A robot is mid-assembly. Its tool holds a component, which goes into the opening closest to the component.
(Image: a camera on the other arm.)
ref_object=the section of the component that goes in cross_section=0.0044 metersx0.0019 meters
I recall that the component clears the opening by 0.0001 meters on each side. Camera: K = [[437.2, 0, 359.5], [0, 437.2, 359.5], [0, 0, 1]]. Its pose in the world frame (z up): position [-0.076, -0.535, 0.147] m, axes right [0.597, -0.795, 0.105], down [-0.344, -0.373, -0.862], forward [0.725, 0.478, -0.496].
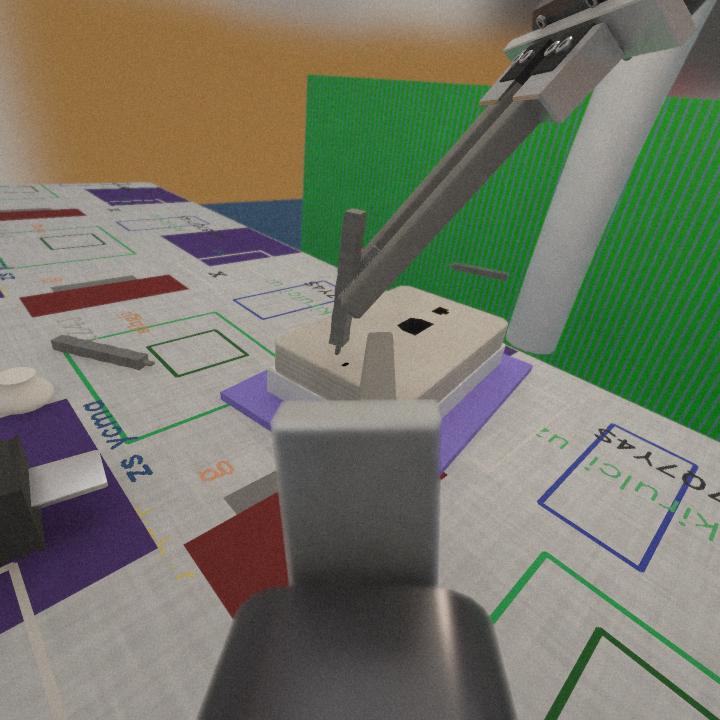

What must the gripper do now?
Roll the component 17° clockwise, as seen from its upper end. Shift the component 4.2 mm right and 3.4 mm away from the camera. Then push it straight in.

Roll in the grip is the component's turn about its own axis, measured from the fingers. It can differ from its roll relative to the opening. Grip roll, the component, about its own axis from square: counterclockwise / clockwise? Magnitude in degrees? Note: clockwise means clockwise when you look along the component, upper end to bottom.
Can't tell exactly from this view: somewhere between 52° clockwise and 1° clockwise. A closer look or another angle would help.

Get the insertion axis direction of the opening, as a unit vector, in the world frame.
[0.00, 0.00, -1.00]

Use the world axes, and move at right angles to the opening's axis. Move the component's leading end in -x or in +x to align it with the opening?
+x

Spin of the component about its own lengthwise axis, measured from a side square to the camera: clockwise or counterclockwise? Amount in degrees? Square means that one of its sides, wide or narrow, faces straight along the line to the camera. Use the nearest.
Hard to tell from this view: somewhere between 57° clockwise and 6° clockwise. I'd look again from closer, or from another side.

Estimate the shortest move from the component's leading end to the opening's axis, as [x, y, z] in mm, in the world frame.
[5.3, -1.4, 0.0]
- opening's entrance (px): (345, 364)
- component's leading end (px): (337, 353)
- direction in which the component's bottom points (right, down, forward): [-0.14, 0.86, 0.49]
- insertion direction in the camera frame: [-0.11, 0.86, 0.50]
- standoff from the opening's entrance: 7.9 mm
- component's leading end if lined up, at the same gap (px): (346, 350)
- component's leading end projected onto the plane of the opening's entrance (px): (336, 367)
